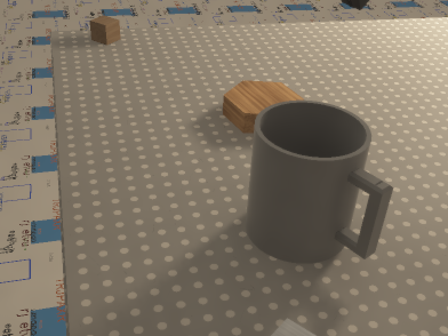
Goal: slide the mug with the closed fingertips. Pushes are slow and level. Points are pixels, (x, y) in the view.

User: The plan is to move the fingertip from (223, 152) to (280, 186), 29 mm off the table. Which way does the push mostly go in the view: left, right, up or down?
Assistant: right

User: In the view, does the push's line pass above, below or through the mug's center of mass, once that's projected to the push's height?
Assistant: Through it

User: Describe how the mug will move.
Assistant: It slides along with almost no turn.
